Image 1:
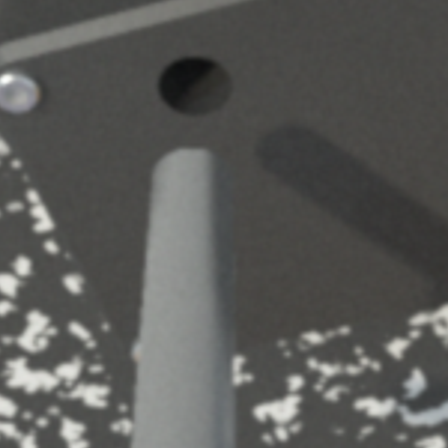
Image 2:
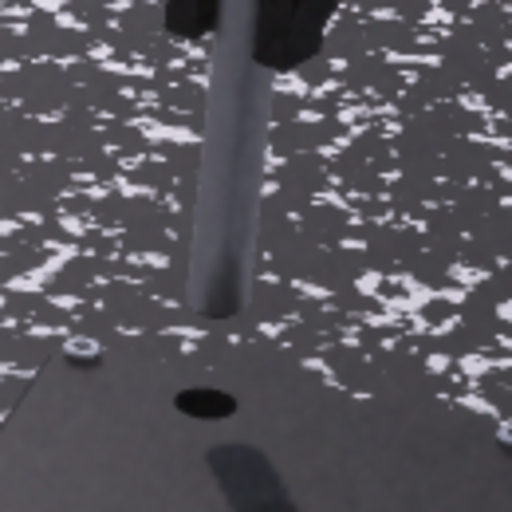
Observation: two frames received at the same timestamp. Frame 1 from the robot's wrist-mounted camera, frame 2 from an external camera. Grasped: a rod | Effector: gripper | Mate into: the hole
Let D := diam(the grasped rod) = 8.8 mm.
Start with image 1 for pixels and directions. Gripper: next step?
It's lined up and straight, so guide it straight in.
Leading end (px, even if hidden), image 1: (193, 173)
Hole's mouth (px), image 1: (195, 86)
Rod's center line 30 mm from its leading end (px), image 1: (184, 406)
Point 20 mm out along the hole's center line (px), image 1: (192, 203)
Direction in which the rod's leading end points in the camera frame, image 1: [0.03, -0.54, 0.84]
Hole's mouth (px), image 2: (205, 403)
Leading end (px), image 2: (216, 306)
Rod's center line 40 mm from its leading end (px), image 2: (246, 34)
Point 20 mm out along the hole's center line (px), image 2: (220, 275)
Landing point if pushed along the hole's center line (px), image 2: (205, 403)
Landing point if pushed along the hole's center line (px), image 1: (195, 87)
